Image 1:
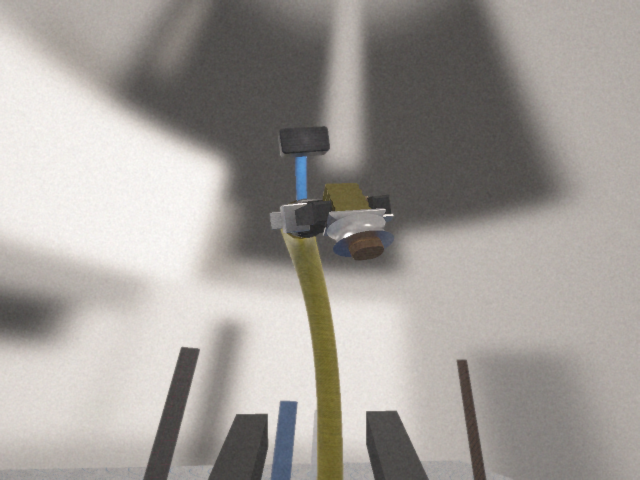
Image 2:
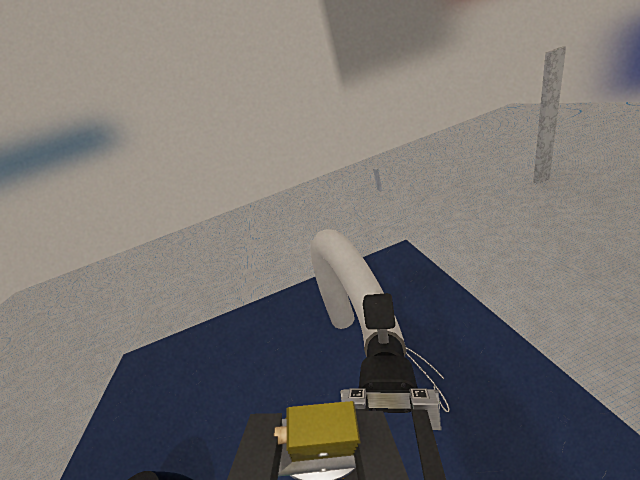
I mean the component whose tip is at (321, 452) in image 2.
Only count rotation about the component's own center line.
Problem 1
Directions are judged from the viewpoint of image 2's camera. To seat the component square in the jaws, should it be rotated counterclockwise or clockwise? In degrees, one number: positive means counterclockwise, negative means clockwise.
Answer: -4
